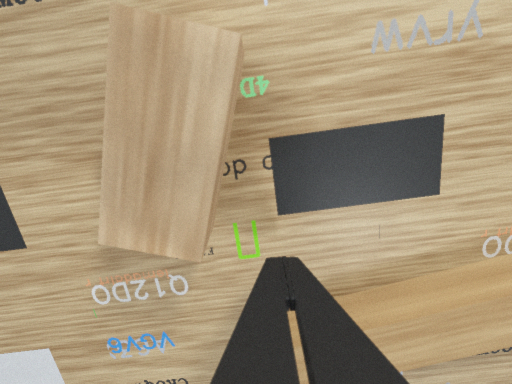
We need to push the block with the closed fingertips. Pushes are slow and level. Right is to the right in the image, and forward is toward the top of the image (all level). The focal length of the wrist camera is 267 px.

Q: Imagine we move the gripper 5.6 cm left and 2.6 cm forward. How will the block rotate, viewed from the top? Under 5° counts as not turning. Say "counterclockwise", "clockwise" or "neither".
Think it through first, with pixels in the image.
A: The push goes from (281, 261) to (137, 201).
In the image, it goes mostly left.
The center of mass is at (175, 144).
The push's line passes below the center of mass.
Pushing left, below the center of mass, turns it clockwise.
Answer: clockwise

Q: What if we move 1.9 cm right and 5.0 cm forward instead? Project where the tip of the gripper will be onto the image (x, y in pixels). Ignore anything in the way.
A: (339, 140)
